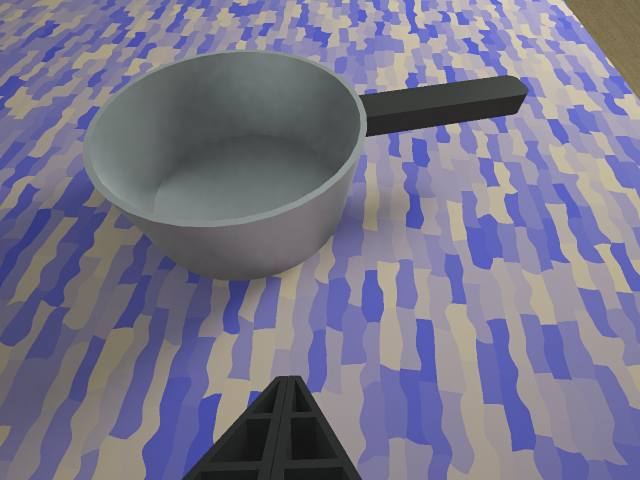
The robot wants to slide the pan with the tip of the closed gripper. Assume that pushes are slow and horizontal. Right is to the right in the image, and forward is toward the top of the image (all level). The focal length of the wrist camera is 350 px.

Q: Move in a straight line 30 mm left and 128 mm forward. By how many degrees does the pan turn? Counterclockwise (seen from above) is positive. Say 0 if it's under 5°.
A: 0
